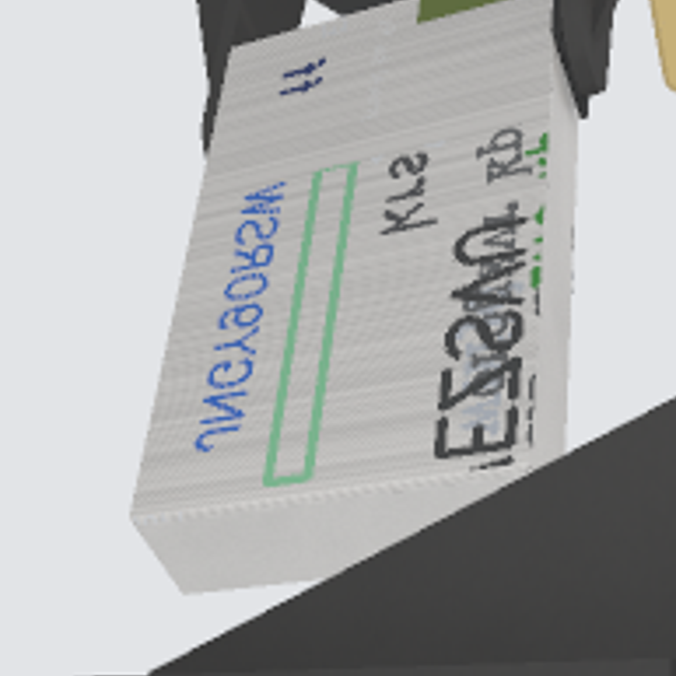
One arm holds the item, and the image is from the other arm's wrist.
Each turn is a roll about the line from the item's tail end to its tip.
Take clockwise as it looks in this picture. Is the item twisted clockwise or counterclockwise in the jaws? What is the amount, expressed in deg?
clockwise, 4.4°
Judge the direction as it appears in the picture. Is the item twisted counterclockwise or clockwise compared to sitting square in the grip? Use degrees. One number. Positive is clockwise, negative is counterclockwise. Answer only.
4.4
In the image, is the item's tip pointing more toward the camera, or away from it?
toward
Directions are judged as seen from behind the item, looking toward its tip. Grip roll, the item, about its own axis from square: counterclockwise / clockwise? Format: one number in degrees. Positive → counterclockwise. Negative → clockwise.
4.4
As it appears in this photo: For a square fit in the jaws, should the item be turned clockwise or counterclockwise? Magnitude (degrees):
counterclockwise, 4.4°
